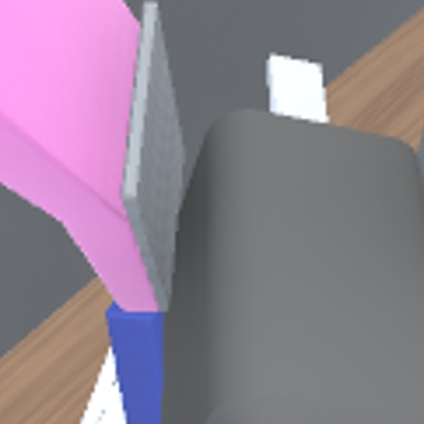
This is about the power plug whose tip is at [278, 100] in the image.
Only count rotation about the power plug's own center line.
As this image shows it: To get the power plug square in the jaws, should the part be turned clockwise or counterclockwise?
counterclockwise

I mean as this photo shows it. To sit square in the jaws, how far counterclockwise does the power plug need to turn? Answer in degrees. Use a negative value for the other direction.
+17

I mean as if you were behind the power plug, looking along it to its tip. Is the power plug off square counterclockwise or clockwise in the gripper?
clockwise

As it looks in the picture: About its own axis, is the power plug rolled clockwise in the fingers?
yes
